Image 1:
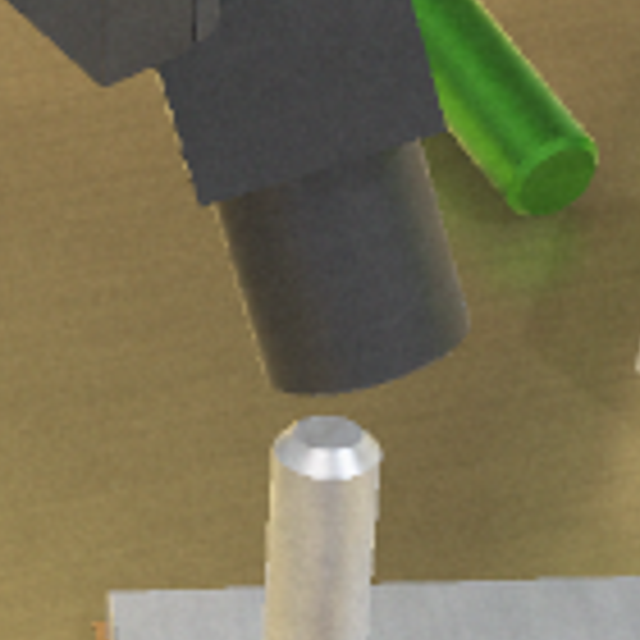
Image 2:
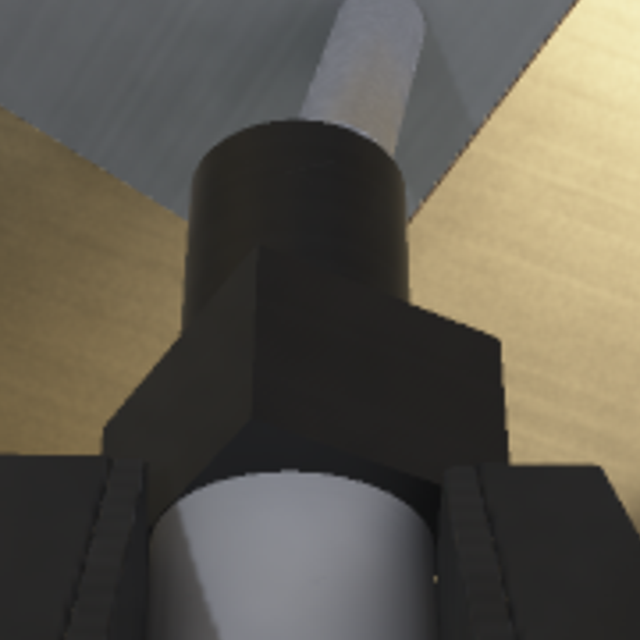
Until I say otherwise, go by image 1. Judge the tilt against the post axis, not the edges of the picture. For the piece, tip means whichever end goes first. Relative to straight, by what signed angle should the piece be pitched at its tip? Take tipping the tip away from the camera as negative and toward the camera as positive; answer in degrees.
-10°
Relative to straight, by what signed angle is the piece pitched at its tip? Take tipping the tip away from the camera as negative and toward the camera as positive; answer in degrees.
+10°
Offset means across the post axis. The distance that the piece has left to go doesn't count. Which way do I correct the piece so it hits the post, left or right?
left
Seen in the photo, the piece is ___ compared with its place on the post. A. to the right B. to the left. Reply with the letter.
A
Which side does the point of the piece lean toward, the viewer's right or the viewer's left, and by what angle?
The viewer's right, 19°
